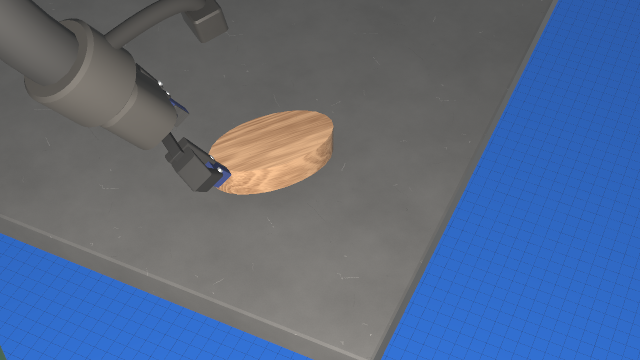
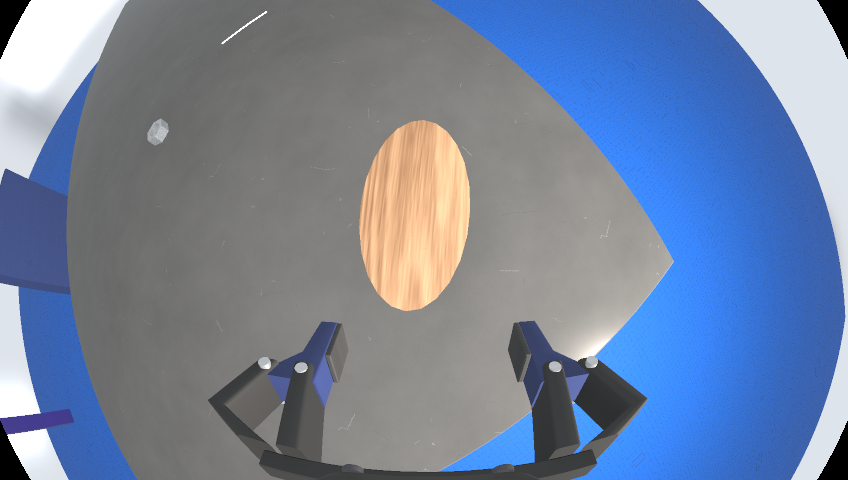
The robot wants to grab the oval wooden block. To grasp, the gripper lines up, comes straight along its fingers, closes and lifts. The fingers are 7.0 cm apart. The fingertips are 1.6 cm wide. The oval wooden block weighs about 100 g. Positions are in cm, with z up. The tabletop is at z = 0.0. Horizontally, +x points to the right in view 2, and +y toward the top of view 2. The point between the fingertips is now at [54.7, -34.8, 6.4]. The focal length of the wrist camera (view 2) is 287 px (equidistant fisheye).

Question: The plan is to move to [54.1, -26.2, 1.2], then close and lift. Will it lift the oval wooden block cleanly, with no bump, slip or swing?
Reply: Yes

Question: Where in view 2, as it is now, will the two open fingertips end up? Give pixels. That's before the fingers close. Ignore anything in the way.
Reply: [365, 190] and [473, 189]
